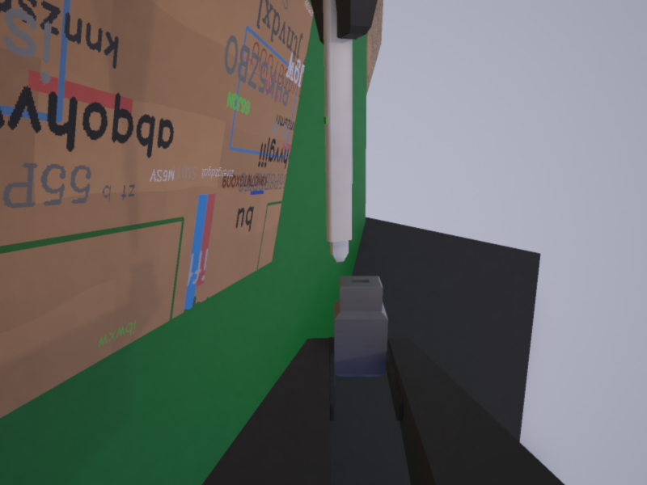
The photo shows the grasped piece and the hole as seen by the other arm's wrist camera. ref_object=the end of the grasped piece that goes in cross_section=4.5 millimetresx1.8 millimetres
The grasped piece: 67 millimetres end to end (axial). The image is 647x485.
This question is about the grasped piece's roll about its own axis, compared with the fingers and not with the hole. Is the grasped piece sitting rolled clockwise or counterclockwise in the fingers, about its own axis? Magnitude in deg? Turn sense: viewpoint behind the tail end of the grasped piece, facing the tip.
Unclear from this view: probably between 5° clockwise and 23° counterclockwise. I'd look again from closer, or from another side.

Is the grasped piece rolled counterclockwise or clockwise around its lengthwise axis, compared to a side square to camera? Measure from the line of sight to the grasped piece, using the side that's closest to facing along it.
Counterclockwise

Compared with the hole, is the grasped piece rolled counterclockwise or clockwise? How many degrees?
Can't tell exactly from this view: somewhere between 3° counterclockwise and 31° counterclockwise. I'd look again from closer, or from another side.

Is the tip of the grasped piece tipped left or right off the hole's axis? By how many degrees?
1° right

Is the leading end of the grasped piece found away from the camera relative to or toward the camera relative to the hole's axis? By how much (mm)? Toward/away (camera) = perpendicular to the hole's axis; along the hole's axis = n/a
0.5 mm toward

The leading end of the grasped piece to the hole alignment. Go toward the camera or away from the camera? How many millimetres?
0.5 mm away

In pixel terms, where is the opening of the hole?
(360, 281)

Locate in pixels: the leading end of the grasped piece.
(339, 261)

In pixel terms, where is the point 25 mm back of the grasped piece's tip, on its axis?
(338, 168)

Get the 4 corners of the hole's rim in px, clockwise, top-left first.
(351, 279), (368, 279), (369, 282), (351, 282)

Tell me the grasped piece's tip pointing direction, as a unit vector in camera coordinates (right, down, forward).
[0.01, 0.96, 0.27]

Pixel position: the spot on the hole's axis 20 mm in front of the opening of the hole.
(362, 209)

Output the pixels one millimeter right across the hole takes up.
3.6

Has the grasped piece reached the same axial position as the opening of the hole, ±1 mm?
No

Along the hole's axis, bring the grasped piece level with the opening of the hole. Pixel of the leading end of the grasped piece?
(339, 281)

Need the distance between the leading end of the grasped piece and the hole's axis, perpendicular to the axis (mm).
5.8
